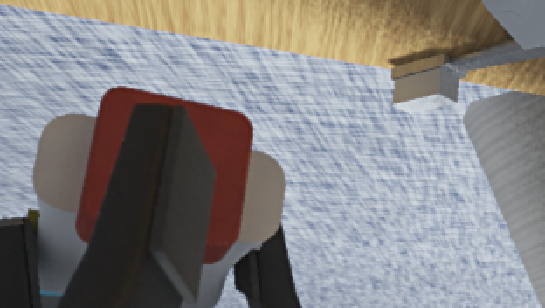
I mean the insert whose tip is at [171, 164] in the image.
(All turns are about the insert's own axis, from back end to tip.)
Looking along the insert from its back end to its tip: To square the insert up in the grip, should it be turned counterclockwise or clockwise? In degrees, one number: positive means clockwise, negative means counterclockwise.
17
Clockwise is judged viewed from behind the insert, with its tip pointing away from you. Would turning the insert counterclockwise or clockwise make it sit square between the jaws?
Clockwise
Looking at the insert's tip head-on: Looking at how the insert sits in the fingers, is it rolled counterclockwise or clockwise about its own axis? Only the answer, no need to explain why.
Clockwise
